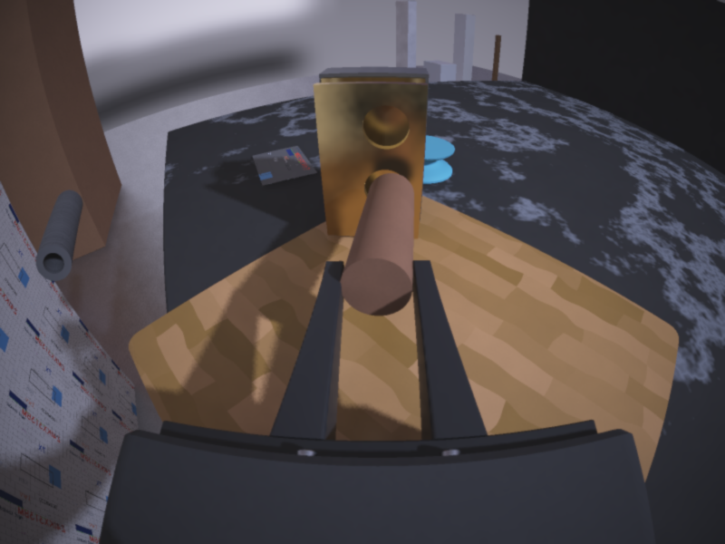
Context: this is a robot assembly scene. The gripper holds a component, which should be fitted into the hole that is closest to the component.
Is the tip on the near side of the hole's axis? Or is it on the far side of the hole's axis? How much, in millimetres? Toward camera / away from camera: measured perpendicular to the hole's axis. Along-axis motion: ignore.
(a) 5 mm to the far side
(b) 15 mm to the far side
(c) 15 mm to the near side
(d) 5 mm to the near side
d
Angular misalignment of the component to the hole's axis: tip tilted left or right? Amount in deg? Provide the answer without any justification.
Right, 2°
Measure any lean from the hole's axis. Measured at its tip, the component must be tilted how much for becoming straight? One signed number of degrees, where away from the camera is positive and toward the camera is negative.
-7°
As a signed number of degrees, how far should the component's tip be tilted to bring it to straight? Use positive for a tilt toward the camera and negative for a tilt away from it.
+7°
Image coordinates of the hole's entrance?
x=385, y=189
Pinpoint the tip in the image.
x=391, y=194
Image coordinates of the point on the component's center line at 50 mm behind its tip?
x=384, y=235
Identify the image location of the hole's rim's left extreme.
x=364, y=187
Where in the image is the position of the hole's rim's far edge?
x=383, y=207
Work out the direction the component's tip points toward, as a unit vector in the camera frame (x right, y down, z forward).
[0.13, -0.57, 0.81]
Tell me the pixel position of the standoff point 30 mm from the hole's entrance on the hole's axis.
x=382, y=214
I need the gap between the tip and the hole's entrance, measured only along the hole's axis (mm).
15 mm
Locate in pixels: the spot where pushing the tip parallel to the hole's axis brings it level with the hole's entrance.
x=392, y=182
